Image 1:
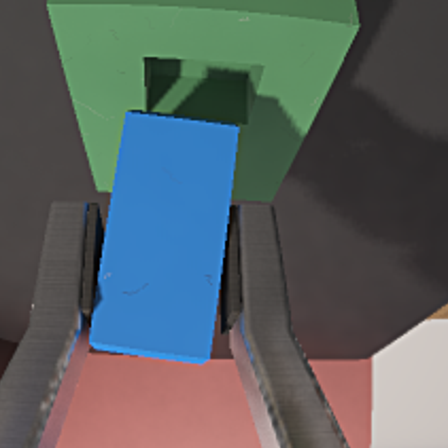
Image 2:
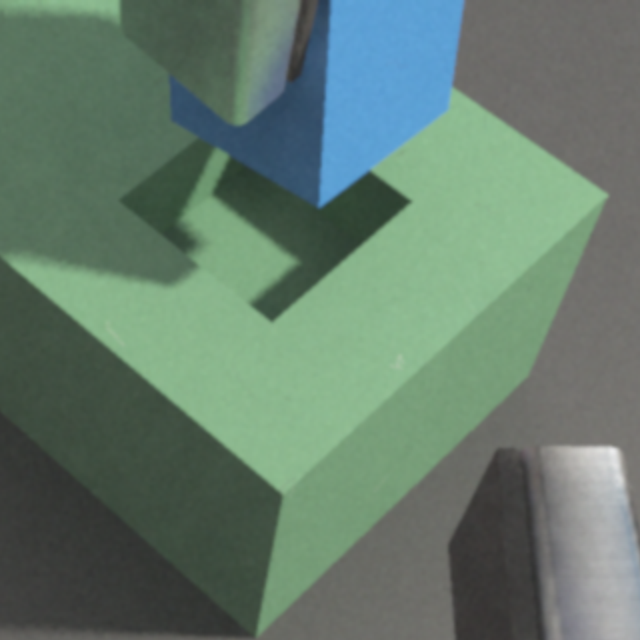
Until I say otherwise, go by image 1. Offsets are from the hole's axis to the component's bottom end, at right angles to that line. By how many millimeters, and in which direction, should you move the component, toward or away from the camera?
2.0 mm away from the camera

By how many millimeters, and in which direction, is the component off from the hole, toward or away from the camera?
2.0 mm toward the camera

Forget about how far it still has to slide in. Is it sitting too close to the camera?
Yes

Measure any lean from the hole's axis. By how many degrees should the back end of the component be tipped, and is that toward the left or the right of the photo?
5°, toward the right.

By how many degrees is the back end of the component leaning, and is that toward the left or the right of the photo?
5°, toward the left.

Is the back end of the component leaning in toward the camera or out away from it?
away

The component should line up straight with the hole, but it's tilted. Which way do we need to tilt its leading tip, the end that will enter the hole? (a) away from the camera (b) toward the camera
a

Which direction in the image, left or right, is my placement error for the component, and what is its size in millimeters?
Left, 3.6 mm

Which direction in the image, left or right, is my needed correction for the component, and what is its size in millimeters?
Right, 3.6 mm
